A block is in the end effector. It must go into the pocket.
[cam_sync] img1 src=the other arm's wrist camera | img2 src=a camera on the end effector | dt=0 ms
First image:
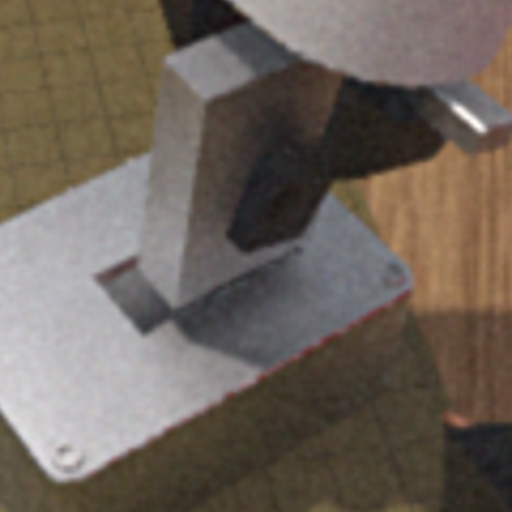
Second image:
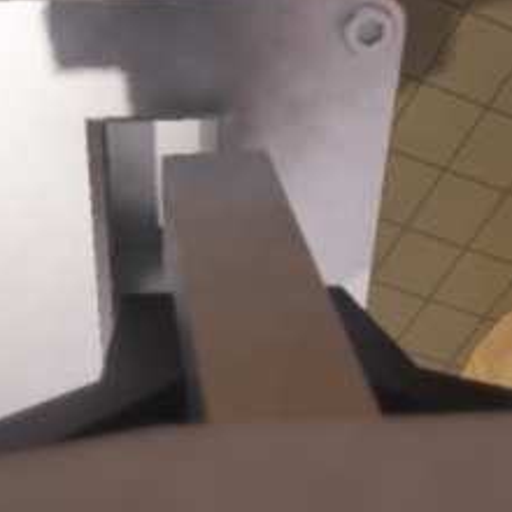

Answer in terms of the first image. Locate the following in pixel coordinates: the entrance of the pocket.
(198, 263)
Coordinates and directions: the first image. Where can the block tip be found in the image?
(225, 254)
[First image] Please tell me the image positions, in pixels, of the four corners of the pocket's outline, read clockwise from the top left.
(104, 278), (247, 204), (291, 248), (145, 326)
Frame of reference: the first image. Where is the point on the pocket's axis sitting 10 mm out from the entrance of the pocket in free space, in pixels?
(201, 233)
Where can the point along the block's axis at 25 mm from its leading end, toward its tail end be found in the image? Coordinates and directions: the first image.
(240, 174)
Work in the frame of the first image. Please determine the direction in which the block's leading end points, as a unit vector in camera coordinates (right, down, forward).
[-0.02, 0.66, 0.75]
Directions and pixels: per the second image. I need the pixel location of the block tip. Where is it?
(211, 271)
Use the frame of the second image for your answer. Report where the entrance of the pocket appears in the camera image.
(161, 248)
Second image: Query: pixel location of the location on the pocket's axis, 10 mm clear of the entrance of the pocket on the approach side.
(165, 292)
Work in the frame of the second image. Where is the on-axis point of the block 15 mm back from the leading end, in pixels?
(229, 345)
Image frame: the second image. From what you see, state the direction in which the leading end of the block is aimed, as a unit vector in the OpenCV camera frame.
[-0.06, -0.47, 0.88]
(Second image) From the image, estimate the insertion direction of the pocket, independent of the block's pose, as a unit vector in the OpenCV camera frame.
[-0.03, -0.50, 0.86]
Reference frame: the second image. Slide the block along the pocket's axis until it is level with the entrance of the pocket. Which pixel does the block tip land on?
(205, 235)
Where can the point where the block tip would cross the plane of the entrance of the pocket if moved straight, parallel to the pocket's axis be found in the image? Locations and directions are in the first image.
(223, 278)
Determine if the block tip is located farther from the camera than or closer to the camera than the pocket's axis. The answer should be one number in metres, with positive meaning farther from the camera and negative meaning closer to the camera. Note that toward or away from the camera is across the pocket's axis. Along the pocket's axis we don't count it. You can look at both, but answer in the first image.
-0.004
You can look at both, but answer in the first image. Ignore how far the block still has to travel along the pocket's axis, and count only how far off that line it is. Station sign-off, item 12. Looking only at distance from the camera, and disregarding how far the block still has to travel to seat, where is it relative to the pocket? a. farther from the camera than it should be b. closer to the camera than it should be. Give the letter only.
b
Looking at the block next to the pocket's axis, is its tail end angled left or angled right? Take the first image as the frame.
Right
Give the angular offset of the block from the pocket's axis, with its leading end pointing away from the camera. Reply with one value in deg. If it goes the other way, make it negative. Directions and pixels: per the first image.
0
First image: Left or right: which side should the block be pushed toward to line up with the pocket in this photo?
left
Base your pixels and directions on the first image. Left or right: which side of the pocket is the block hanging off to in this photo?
right
